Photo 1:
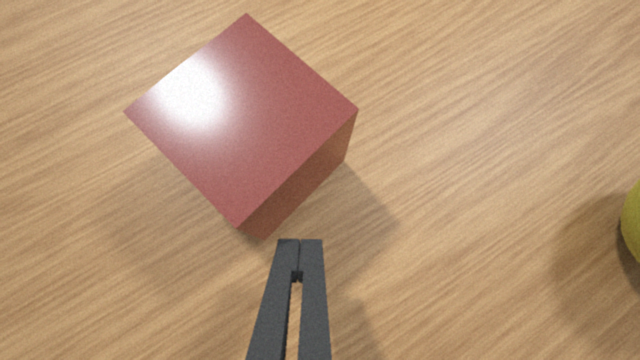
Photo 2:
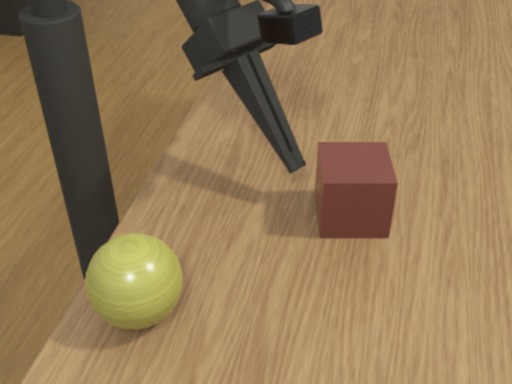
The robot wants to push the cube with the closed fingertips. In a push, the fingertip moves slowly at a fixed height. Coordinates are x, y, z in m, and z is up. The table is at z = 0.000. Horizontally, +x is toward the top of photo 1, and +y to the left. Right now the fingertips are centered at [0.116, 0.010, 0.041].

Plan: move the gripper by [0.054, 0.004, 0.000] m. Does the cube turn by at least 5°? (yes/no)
yes

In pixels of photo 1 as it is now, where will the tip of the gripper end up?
[293, 125]

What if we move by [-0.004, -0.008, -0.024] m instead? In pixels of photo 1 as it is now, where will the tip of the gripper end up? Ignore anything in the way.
[318, 256]

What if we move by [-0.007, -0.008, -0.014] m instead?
[319, 262]

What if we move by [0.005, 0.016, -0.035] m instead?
[272, 238]

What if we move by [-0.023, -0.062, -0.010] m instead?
[446, 299]

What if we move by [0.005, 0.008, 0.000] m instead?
[280, 233]
